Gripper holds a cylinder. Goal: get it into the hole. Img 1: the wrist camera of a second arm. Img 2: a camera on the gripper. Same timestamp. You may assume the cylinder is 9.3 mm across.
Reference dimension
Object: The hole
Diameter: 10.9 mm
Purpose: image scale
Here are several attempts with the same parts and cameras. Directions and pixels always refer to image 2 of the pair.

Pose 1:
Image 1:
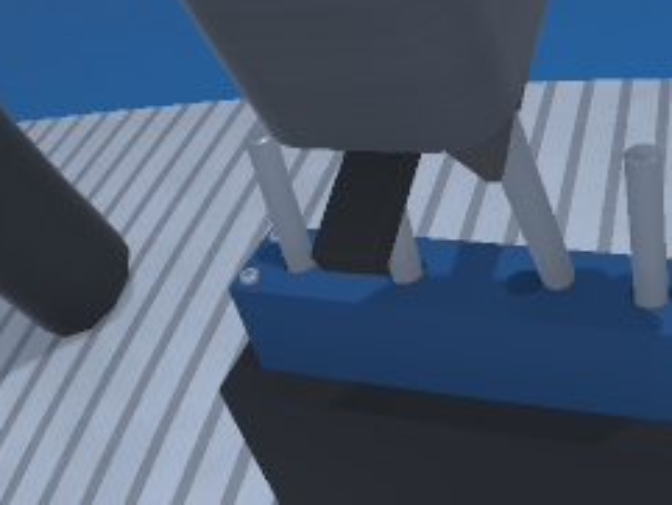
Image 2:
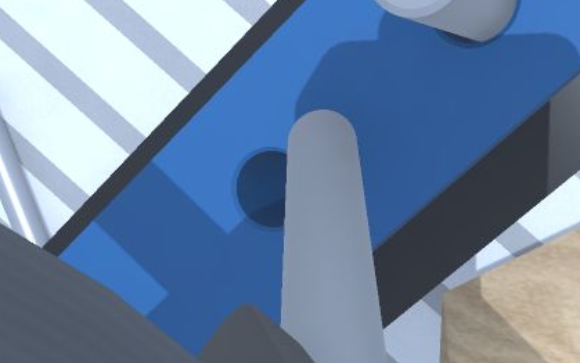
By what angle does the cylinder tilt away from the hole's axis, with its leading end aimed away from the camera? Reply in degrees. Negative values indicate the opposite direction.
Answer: 11

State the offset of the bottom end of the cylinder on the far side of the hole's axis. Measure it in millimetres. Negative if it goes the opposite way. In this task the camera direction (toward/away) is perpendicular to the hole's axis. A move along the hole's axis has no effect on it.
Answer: -10.0

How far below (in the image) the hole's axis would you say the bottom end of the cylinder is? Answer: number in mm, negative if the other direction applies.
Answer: -4.3

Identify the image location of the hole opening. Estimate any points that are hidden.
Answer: (270, 189)

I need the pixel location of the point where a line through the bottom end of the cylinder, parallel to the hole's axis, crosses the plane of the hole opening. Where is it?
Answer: (328, 140)

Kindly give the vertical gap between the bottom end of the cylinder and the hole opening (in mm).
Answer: 3.6

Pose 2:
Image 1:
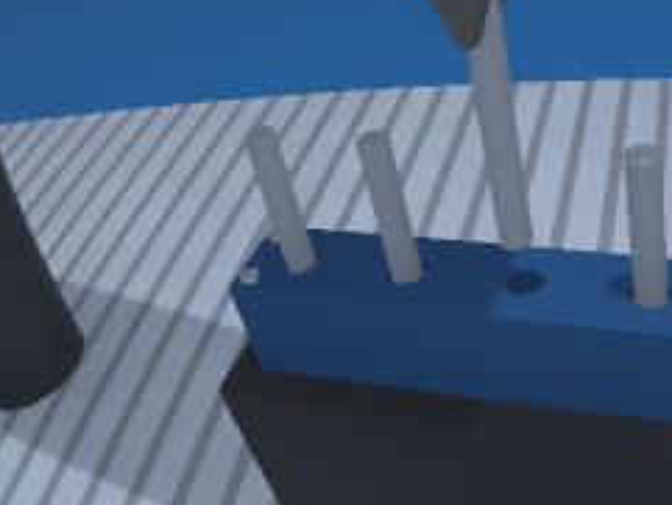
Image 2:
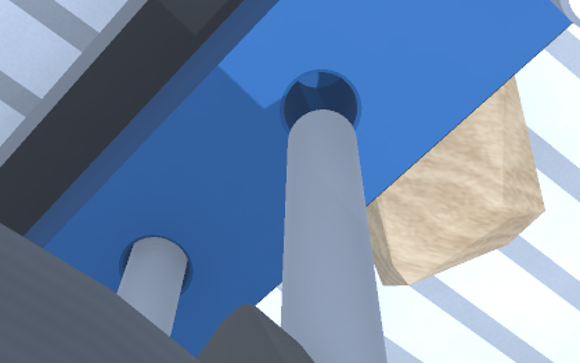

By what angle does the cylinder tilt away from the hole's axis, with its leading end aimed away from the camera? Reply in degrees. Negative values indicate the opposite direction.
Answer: 0

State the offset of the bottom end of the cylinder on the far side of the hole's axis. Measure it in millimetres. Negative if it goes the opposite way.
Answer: 0.0

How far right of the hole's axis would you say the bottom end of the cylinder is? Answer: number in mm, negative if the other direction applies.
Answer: 0.0

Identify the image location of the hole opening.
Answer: (320, 110)

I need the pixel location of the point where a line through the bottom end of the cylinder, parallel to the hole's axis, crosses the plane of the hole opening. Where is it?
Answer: (320, 110)

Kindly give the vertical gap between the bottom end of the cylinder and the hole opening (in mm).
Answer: 14.4

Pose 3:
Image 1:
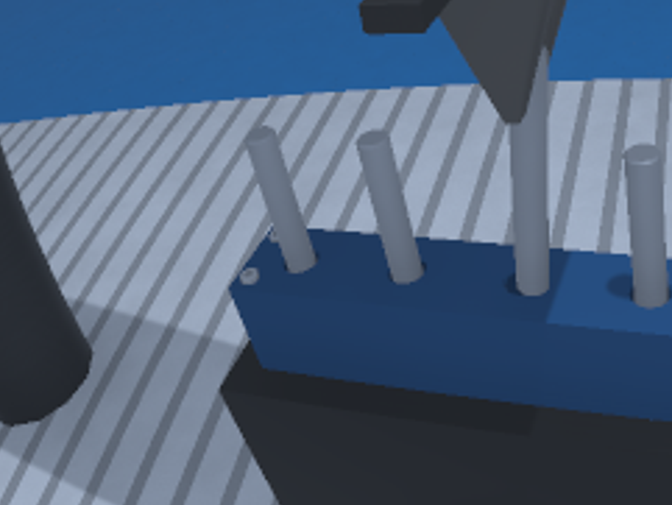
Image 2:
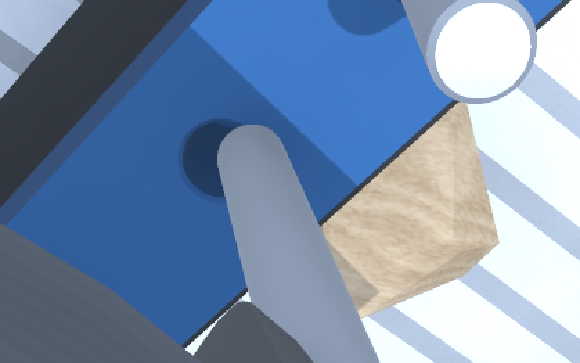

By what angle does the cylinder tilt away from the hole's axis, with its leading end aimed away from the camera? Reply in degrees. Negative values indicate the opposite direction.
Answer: 3

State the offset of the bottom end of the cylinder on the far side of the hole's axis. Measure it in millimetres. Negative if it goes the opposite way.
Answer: -1.7

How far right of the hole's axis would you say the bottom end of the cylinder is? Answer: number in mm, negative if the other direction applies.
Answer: 3.9

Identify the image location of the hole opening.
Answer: (221, 161)

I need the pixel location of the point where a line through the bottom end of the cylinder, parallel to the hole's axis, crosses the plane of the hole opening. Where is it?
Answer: (251, 155)

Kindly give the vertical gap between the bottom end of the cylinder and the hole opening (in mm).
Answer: 0.7

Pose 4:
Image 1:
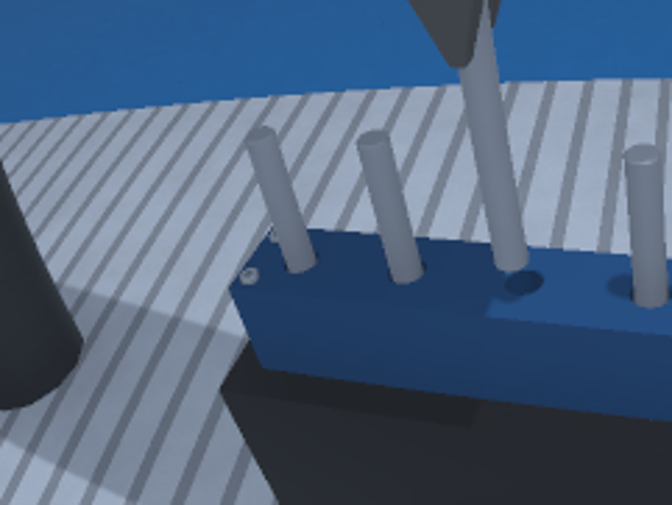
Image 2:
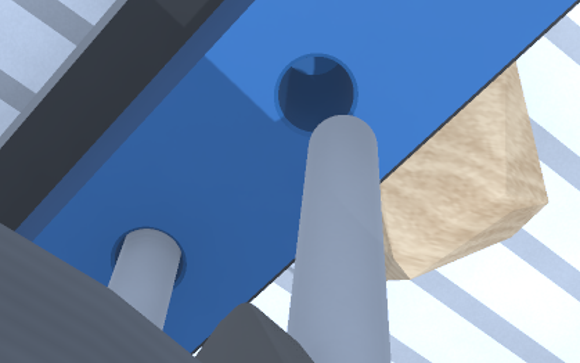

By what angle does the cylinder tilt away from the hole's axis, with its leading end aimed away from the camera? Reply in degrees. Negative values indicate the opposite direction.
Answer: 1

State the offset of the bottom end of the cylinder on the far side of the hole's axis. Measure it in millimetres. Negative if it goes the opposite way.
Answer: 4.1

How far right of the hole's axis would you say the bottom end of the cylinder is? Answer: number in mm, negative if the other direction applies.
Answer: 3.2

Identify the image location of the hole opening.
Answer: (315, 96)

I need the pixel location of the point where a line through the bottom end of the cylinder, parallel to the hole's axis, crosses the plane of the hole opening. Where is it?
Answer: (340, 122)

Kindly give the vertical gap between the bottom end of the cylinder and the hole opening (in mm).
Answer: 11.1

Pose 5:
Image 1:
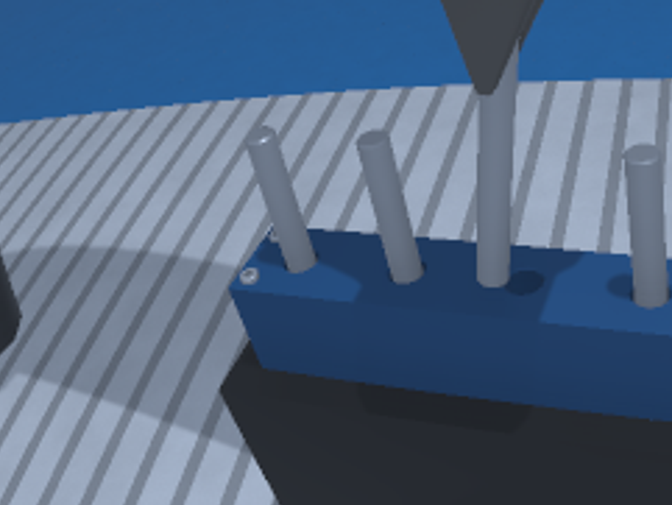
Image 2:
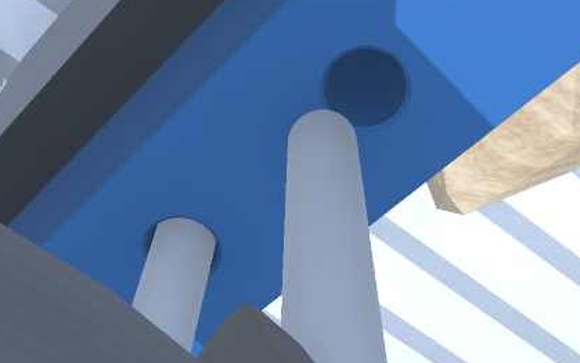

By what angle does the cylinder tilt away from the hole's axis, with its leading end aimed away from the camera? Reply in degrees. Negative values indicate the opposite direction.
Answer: 9

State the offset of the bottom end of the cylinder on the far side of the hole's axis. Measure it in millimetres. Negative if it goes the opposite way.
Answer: 7.3

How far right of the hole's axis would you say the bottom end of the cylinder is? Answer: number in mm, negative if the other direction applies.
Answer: -5.2

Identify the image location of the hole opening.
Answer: (364, 90)

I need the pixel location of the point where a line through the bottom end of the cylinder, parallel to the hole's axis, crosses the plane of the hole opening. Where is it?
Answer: (322, 139)

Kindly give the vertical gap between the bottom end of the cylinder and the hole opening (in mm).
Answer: 0.8

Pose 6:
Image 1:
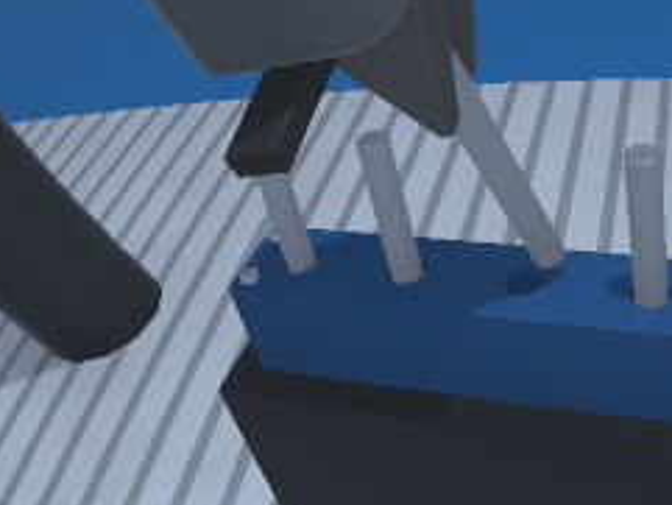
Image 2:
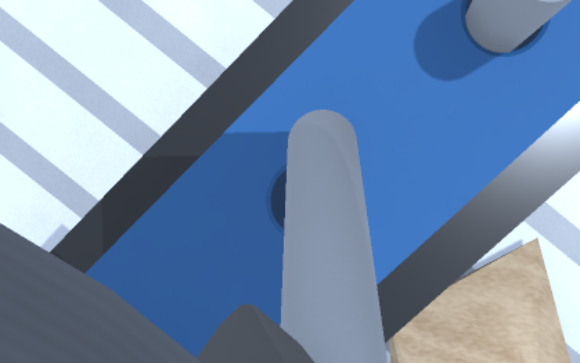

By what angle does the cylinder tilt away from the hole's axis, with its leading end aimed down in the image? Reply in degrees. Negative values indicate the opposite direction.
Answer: -18

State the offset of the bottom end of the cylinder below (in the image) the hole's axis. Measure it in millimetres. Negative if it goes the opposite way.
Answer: -8.2

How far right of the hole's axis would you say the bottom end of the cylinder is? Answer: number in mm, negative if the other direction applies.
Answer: 2.5

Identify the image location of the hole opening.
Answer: (307, 200)

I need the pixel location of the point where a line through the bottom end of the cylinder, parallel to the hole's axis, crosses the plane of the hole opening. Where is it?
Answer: (325, 142)

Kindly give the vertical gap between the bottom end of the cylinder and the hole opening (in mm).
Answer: 6.6
